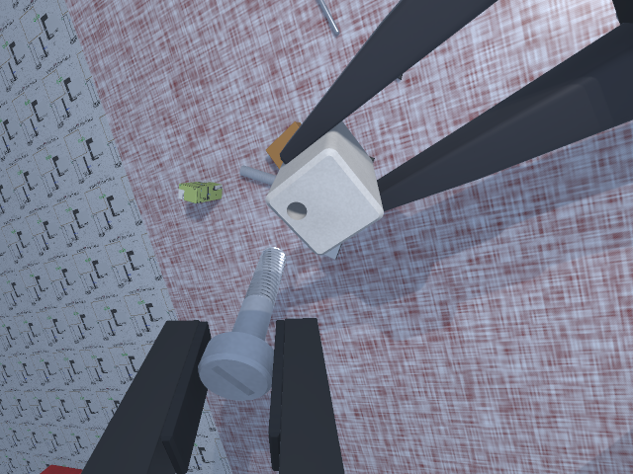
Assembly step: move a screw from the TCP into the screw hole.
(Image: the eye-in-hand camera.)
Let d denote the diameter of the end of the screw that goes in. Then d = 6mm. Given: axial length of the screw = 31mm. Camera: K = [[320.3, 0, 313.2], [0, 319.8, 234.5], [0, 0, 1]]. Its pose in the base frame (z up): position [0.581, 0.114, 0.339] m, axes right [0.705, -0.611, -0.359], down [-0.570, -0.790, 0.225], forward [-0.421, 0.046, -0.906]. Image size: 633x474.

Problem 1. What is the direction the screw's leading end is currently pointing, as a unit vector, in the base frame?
[0.02, 0.41, -0.91]
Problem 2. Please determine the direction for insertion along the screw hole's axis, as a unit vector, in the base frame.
[0.00, 0.40, -0.91]
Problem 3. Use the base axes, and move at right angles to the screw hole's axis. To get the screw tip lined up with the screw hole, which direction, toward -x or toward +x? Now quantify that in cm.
-x, 0.1 cm
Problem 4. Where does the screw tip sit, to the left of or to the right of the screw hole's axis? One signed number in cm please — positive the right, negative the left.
-0.2
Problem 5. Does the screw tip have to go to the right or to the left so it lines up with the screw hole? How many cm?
right, 0.2 cm
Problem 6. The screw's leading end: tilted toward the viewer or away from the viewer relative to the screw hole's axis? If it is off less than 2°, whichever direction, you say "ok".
ok
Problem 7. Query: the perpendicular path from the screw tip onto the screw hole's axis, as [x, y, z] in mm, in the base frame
[-0.6, -2.7, -1.2]
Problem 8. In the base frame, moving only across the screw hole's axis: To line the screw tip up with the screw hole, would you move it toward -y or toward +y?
-y
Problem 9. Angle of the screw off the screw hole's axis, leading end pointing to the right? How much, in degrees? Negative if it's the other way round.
0
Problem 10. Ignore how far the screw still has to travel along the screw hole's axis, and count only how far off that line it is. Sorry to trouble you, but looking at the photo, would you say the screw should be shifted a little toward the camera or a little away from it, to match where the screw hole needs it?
away
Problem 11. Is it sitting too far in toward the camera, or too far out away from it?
Too far in toward the camera
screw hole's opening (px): (296, 211)
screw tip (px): (274, 256)
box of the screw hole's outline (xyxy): [286, 201, 306, 220]
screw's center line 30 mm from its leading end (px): (236, 373)
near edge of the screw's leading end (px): (276, 246)
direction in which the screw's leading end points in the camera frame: [0.09, -0.54, 0.84]
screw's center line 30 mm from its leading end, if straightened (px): (237, 372)
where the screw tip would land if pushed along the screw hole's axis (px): (291, 203)
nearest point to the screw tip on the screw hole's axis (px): (282, 265)
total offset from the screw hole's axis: 0.3 cm
